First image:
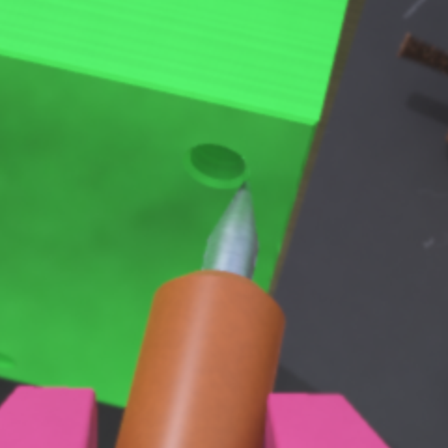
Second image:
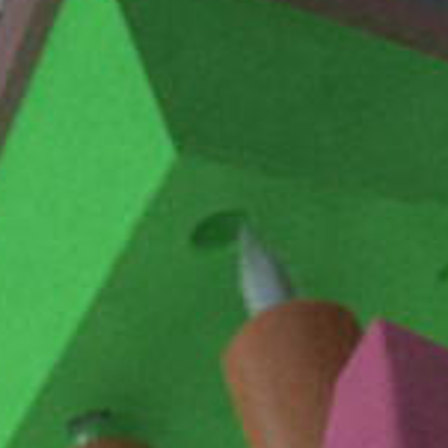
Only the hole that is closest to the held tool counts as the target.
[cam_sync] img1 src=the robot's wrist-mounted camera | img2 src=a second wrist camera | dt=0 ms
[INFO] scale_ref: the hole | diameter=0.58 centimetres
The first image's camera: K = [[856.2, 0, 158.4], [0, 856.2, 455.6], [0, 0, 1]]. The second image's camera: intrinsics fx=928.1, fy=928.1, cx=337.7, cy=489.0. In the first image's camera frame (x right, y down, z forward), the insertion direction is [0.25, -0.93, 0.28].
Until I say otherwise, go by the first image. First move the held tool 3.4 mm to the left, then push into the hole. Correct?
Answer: Not yet. Swing the held tool's back end 4° further from the camera, pivoting on its tip. Then make that move, and slide it straight in.
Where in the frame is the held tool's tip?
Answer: (246, 183)
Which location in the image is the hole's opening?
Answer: (216, 167)
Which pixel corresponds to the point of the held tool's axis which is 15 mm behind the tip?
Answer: (219, 309)
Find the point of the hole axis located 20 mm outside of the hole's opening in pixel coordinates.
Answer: (168, 342)
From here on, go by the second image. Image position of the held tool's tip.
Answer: (243, 218)
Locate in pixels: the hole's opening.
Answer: (223, 234)
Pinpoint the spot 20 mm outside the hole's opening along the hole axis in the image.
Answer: (292, 406)
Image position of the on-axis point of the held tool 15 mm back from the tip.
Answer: (290, 343)
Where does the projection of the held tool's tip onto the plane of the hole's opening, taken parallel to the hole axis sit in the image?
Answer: (240, 210)
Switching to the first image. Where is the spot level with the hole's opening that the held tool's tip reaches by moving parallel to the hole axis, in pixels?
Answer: (248, 175)
